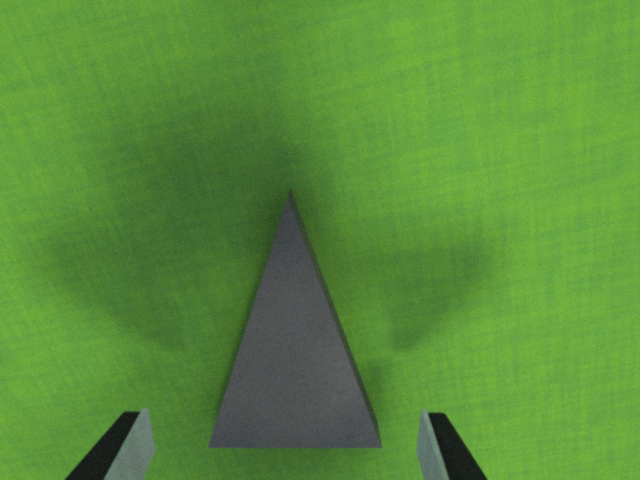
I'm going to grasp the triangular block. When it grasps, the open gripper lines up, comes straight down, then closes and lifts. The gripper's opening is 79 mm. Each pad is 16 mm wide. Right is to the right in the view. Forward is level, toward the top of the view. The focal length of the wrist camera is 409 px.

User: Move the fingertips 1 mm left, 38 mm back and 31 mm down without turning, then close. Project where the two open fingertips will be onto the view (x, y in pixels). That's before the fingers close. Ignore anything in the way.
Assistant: [193, 440] and [390, 441]

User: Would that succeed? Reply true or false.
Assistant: true
